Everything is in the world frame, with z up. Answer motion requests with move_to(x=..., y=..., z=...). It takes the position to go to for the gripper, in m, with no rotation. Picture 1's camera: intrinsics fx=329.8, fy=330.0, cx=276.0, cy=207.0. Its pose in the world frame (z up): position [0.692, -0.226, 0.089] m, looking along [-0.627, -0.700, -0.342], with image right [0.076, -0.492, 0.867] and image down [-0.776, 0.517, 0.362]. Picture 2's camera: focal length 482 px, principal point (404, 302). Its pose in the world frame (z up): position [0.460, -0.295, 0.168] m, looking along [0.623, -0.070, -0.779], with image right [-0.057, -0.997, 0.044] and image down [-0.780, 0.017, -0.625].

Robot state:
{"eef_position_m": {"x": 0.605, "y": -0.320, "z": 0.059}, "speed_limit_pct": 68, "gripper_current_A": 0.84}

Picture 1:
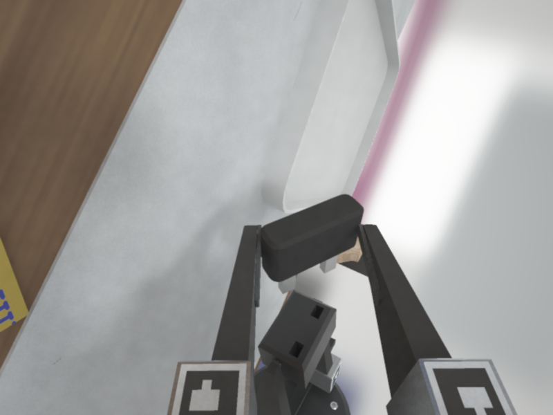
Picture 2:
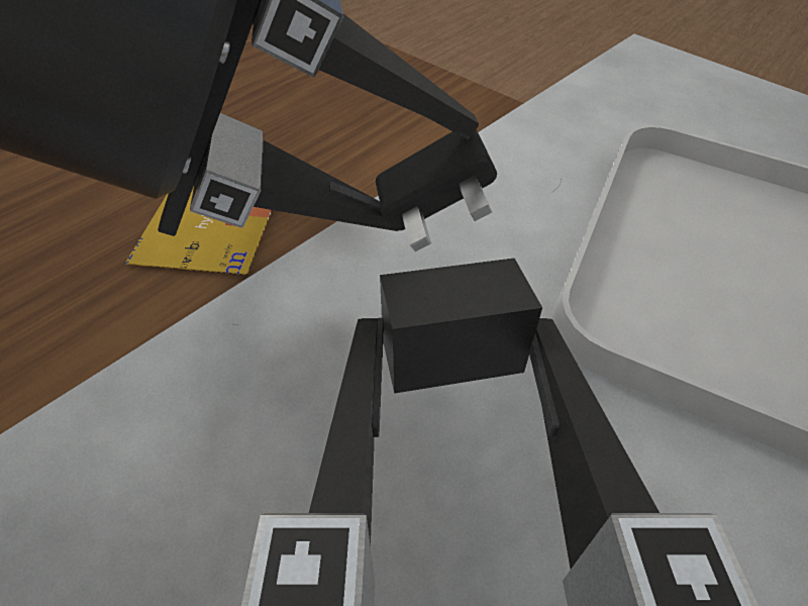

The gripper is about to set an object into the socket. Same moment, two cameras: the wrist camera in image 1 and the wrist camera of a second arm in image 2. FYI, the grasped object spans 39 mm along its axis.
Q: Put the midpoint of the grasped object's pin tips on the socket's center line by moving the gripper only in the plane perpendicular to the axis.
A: move_to(x=0.604, y=-0.311, z=0.062)
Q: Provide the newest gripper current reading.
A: 0.84 A
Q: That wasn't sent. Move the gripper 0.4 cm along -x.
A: move_to(x=0.601, y=-0.320, z=0.059)
